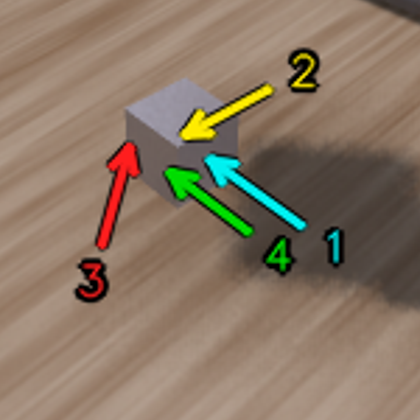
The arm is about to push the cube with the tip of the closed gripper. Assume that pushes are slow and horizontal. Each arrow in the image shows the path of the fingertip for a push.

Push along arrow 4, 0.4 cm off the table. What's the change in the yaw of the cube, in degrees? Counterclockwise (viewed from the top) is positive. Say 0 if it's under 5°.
-49

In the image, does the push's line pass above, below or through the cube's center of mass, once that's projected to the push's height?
Below it

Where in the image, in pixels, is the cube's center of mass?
(181, 142)

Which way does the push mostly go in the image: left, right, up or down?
left
